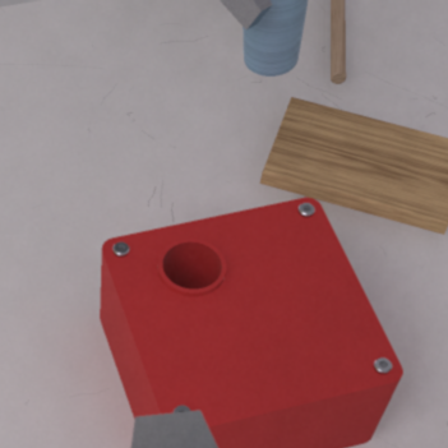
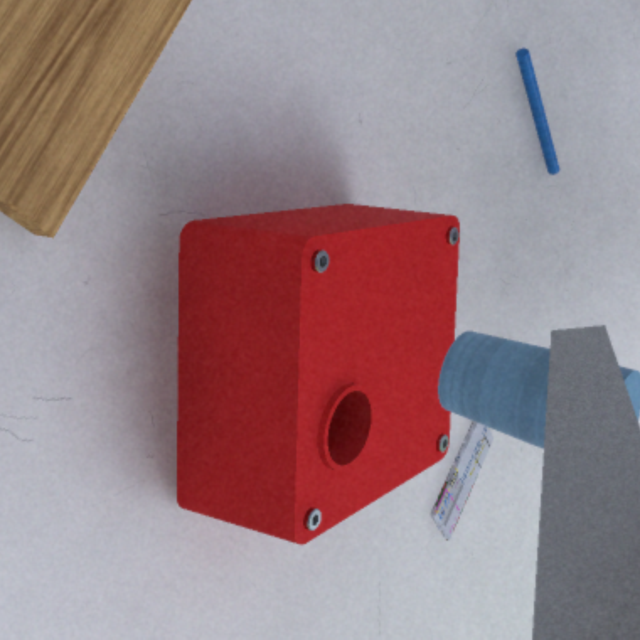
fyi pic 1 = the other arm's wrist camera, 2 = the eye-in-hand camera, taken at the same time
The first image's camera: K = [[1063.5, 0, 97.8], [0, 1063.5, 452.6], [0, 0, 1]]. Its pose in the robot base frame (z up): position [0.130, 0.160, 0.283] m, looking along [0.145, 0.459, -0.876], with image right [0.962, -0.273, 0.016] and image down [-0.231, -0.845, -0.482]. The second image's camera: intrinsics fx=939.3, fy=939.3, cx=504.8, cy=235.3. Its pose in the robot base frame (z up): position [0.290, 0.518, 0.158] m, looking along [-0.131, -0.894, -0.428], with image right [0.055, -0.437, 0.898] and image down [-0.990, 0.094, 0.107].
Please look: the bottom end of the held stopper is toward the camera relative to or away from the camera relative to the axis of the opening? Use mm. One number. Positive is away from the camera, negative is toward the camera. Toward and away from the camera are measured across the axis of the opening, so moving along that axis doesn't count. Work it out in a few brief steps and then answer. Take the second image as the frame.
The second image: tip at (460, 370), opening at (350, 427)
The first image: tip at (271, 57), opening at (192, 265)
Let g be the gap along the axis, d the offset away from the second image's camera, and s the offset downward in the second image
s ≈ -15.8 mm
In the second image it looks 16.5 mm out along the axis: 0.84 g + 0.54 d + 0.02 s = 16.5
In the first image it looks 58.3 mm out along the axis: 0.63 g - 0.77 d - 0.06 s = 58.3
Solving: g = 44.5 mm, d = -38.1 mm
Answer: -38.1

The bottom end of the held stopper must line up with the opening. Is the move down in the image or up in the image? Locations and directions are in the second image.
down

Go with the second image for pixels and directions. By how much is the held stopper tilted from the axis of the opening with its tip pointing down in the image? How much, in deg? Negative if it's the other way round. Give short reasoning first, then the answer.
Tip at (460, 370)
10 mm back along its center line: (508, 385)
If it were straight, that would be at (509, 380)
The difference has a component of 5.8 px down in the image
At about 5.74 px/mm, that's 5.8 / 5.74 = 1.0 mm
Its back end leans asin(1.0 / 10) = 6° that way, so its tip points up in the image
Answer: -6
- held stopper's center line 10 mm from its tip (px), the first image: (273, 26)
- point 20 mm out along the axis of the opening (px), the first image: (198, 219)
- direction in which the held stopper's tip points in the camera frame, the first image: [0.08, 0.47, 0.88]
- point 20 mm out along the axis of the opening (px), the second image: (424, 445)
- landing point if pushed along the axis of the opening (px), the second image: (267, 333)
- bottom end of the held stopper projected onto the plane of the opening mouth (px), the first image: (248, 172)
